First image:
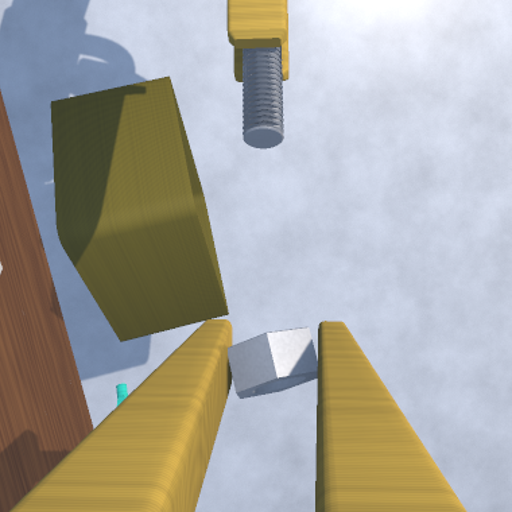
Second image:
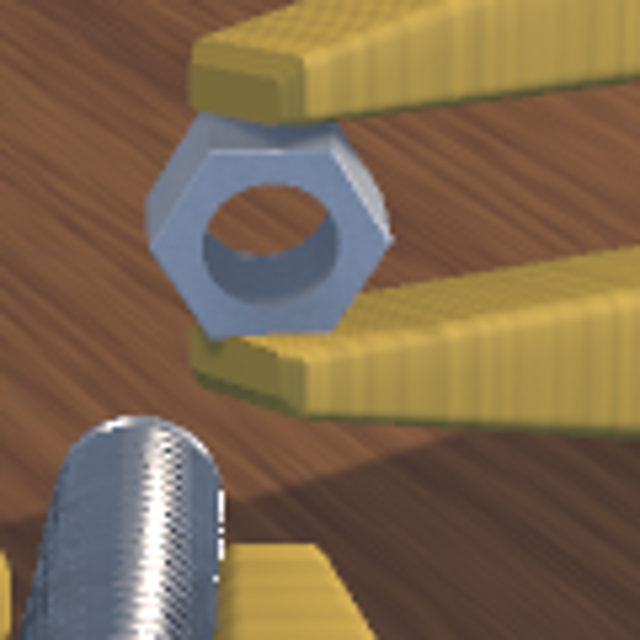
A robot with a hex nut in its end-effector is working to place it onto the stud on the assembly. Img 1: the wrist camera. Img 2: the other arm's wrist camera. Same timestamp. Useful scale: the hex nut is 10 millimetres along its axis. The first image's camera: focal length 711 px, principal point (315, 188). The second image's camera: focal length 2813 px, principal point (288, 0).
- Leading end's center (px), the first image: (268, 341)
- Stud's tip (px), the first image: (263, 138)
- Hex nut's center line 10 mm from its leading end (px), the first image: (279, 384)
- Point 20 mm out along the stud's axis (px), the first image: (264, 201)
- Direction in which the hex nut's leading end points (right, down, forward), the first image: [-0.26, -0.89, 0.38]
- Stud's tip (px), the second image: (139, 494)
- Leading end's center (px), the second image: (271, 246)
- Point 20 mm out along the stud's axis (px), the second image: (153, 402)
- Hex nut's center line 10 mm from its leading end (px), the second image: (263, 196)
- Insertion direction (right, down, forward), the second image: [0.00, 0.18, -0.98]
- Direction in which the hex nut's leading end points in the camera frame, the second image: [0.07, 0.38, -0.92]
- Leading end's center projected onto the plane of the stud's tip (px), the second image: (265, 477)
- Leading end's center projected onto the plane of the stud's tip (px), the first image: (265, 122)

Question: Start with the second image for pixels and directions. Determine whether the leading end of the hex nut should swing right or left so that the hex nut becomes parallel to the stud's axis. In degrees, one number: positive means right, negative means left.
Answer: -5

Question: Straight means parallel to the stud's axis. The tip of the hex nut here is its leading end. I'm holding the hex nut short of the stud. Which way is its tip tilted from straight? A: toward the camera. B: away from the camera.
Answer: B

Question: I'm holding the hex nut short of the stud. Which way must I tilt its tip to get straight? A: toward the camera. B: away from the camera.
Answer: A

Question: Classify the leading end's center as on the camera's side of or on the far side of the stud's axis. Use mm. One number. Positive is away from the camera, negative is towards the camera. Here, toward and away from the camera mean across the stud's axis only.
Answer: -2

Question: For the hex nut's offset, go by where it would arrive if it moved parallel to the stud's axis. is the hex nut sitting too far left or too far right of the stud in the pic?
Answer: too far right

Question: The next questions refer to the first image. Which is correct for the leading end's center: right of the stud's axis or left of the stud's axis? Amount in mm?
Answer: 1 mm right
